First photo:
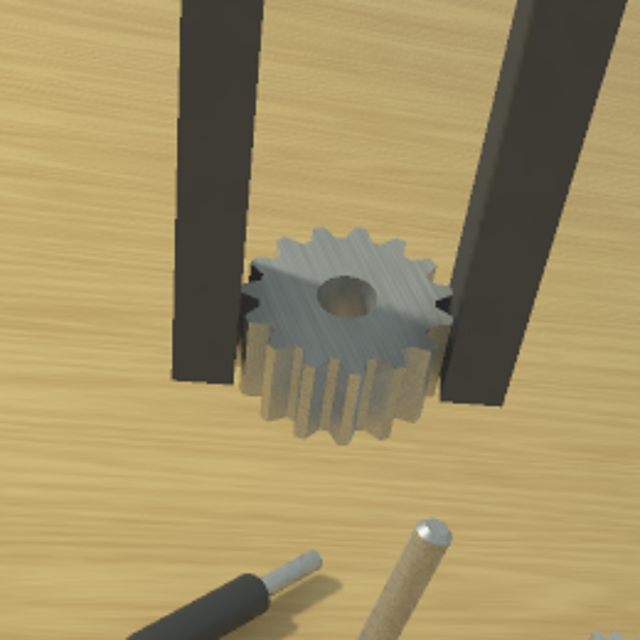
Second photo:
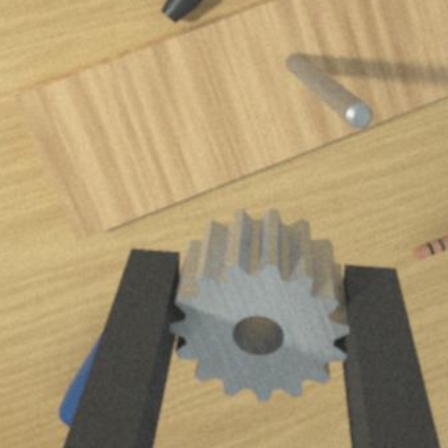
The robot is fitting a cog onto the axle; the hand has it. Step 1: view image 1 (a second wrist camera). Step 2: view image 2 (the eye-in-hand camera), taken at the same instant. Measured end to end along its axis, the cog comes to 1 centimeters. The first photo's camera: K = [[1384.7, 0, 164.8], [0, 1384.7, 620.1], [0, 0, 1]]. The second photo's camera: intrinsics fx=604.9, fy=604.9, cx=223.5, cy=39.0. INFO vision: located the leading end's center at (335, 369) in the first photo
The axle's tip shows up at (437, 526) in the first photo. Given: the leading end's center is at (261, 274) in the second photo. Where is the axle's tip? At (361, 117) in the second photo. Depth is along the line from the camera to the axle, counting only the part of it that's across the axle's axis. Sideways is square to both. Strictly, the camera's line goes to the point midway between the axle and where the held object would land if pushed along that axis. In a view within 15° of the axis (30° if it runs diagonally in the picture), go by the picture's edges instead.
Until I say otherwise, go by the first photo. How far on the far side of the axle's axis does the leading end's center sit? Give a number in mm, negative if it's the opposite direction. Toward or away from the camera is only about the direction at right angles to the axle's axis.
-19.9
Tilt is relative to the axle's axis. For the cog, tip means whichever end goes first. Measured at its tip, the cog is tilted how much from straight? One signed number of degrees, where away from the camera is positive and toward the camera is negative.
+15°
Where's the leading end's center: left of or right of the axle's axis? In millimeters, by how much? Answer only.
18.9 mm left
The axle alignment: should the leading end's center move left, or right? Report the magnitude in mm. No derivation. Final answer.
18.9 mm right
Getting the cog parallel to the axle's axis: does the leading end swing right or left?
Left
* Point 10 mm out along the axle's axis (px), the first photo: (467, 469)
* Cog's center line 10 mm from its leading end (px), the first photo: (346, 300)
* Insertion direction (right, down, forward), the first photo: [-0.25, 0.68, 0.69]
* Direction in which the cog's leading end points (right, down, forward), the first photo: [-0.01, 0.57, 0.82]
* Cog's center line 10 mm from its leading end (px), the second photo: (258, 332)
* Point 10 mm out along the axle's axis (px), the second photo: (383, 135)
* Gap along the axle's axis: 27.5 mm
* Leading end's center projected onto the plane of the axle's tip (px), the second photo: (231, 191)
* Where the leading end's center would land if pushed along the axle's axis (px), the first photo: (260, 550)
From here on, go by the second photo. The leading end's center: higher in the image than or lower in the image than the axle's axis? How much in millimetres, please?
13.0 mm lower
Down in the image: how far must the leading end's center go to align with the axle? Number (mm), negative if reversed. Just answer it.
-13.0
